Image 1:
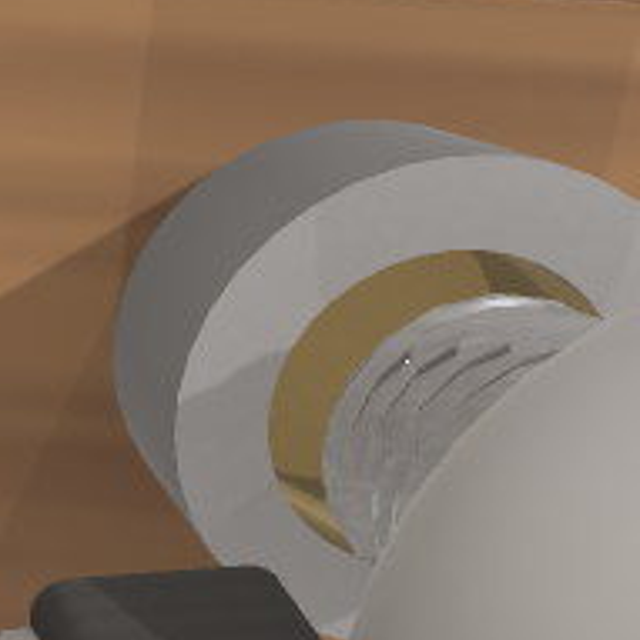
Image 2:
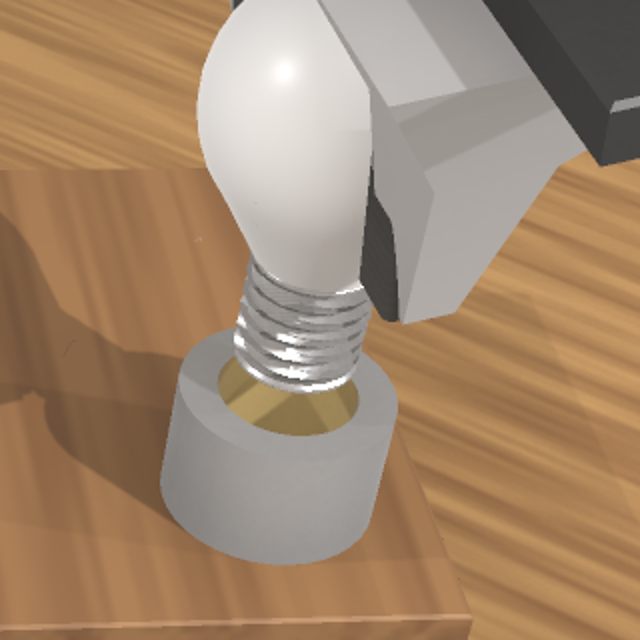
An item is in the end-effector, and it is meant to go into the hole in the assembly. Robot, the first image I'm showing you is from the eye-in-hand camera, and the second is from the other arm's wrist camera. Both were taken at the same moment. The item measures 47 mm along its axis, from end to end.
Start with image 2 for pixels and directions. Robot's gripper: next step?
It's lined up and straight, so slide it straight in.
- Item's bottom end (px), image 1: (479, 443)
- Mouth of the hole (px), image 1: (441, 414)
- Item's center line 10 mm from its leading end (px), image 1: (584, 518)
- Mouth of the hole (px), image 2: (288, 390)
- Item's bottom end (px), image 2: (294, 357)
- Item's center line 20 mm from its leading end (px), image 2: (328, 205)
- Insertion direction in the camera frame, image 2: [-0.05, 0.74, 0.67]
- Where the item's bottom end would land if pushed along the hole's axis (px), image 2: (287, 389)
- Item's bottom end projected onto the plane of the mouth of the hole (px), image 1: (439, 415)
